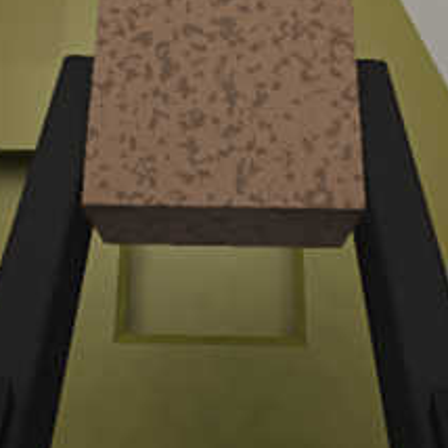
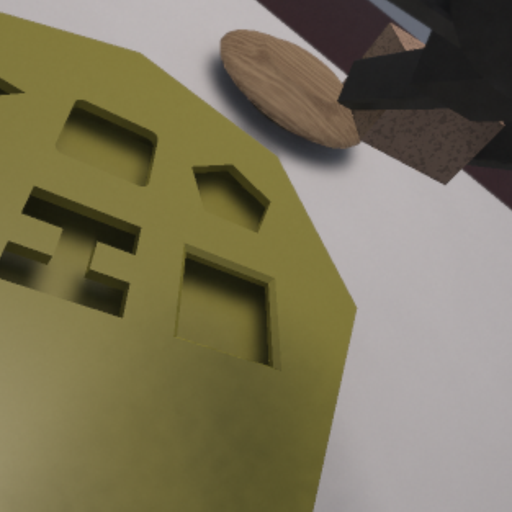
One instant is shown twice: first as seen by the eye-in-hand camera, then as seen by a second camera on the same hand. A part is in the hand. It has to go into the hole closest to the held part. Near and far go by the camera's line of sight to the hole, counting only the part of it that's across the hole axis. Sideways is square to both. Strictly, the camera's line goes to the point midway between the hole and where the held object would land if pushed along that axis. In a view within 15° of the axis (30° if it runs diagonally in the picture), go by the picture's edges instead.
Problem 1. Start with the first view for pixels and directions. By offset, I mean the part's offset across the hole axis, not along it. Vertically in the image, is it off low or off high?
Low
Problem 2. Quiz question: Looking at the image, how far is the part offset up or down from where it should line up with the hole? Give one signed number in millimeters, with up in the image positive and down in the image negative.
-0.7 mm
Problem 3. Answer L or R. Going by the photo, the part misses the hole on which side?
R
